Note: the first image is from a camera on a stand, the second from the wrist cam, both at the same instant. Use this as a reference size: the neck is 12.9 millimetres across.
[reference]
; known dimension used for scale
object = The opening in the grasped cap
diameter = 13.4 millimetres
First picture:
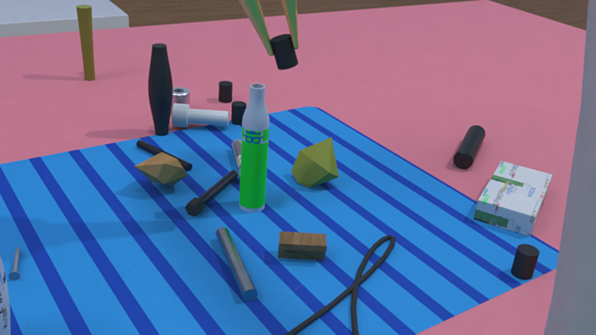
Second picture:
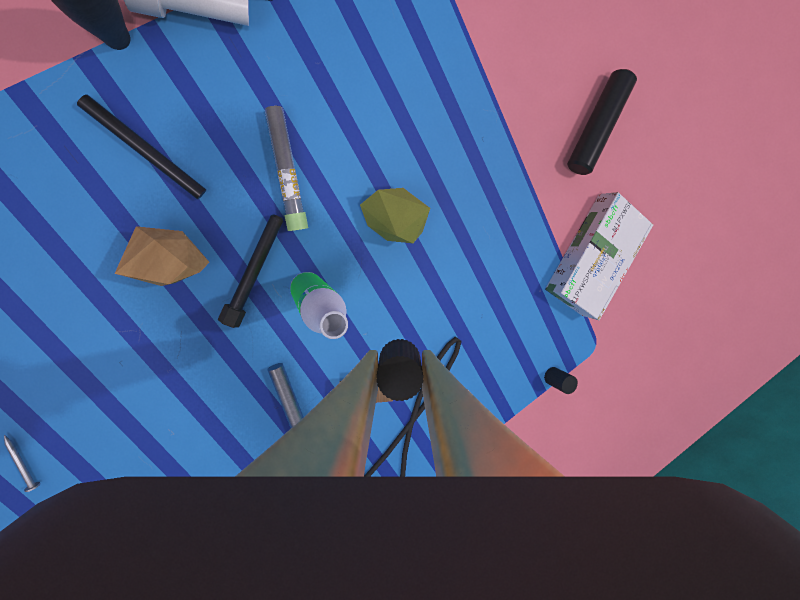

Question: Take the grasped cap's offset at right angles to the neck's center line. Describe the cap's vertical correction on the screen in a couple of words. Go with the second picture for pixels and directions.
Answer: Move it up
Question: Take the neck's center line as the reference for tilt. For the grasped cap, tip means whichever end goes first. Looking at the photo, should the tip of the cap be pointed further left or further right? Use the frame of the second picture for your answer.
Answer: It should be pointed further left.
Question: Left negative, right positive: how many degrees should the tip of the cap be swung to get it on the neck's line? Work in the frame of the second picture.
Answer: -19°
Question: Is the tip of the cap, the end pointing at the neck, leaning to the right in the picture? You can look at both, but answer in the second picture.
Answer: Yes
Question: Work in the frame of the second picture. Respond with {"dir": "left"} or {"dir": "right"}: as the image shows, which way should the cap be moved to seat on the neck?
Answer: {"dir": "left"}
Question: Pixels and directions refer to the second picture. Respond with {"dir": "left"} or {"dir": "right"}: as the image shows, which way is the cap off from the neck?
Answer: {"dir": "right"}
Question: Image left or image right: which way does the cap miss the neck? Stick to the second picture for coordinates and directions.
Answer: Image right
